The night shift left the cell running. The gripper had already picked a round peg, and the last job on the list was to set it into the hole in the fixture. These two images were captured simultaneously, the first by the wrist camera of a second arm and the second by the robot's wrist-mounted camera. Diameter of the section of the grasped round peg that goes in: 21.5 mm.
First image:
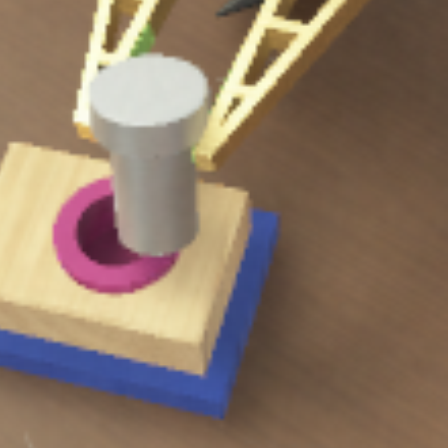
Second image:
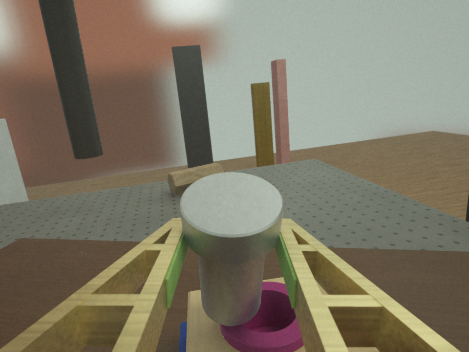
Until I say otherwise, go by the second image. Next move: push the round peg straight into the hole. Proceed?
No. Swing the round peg's upper end 5° left and 18° away from the camera, pivoting on its tip. Shift the round peg 12.5 mm right. Then guide it straight in.
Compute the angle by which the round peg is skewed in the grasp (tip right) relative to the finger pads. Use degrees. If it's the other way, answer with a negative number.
0
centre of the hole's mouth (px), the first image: (117, 229)
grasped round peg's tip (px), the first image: (158, 233)
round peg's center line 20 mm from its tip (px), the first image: (154, 174)
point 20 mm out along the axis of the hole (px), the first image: (108, 190)
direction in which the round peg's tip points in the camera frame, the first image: [-0.02, 0.78, 0.62]
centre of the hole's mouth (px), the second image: (265, 309)
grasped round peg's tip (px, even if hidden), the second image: (231, 301)
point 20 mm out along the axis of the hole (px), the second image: (262, 261)
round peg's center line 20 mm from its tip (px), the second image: (231, 264)
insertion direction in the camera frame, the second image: [0.09, 0.96, 0.27]
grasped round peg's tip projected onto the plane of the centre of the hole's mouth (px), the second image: (232, 312)
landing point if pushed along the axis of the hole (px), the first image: (160, 242)
